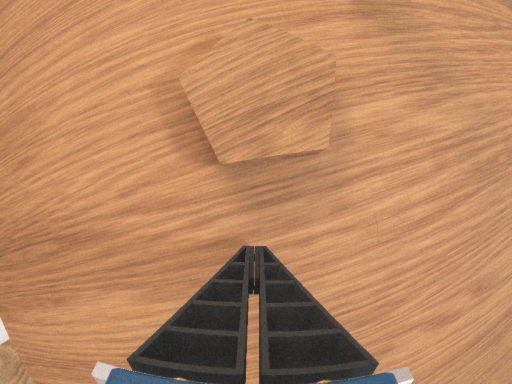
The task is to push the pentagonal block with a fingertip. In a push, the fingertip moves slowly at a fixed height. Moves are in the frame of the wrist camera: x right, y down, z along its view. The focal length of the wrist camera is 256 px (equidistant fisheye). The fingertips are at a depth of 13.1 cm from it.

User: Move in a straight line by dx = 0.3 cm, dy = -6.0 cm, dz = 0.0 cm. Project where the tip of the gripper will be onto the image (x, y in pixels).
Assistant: (260, 138)

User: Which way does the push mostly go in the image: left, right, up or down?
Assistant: up

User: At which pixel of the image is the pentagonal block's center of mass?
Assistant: (262, 93)

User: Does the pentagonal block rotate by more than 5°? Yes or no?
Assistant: No
